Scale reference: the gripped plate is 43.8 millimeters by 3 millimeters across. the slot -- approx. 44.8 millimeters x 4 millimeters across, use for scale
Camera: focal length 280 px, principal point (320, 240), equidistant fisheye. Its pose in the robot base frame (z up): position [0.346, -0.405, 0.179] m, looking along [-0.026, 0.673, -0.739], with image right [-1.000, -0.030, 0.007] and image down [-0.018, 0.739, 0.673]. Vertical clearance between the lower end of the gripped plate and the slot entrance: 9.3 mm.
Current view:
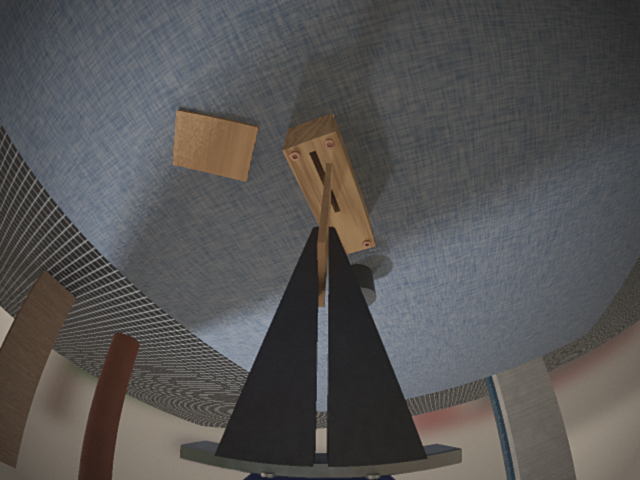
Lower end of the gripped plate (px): (328, 196)
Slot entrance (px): (326, 183)
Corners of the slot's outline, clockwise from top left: (308, 152), (315, 150), (340, 211), (335, 212)
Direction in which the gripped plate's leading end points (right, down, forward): [0.07, -0.70, 0.71]
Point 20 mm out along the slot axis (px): (326, 202)
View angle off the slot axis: 31°
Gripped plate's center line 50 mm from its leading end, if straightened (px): (331, 260)
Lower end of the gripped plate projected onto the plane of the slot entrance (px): (327, 188)
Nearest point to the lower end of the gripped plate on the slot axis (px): (326, 192)
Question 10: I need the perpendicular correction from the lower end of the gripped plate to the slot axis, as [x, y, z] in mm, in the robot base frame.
[1.3, -3.0, 0.0]
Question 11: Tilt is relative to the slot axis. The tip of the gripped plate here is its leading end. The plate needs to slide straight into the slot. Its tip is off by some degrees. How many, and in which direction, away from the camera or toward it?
2 degrees, toward the camera.
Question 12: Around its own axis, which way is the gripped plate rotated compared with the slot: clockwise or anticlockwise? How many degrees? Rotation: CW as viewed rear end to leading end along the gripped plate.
Clockwise, 21°
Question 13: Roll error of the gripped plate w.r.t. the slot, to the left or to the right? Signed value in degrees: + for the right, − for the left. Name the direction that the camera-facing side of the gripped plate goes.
21
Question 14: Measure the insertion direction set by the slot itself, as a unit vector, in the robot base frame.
[0.00, 0.00, -1.00]
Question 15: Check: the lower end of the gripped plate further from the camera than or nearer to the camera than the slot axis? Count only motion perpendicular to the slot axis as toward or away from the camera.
Further
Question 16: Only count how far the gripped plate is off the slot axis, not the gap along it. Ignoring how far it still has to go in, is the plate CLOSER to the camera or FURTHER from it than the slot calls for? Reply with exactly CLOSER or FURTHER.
FURTHER
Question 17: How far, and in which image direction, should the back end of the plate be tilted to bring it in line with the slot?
5° to the right
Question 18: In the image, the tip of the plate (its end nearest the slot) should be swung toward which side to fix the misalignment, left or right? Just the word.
left
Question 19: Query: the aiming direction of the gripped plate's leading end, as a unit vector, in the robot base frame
[-0.08, -0.04, -1.00]
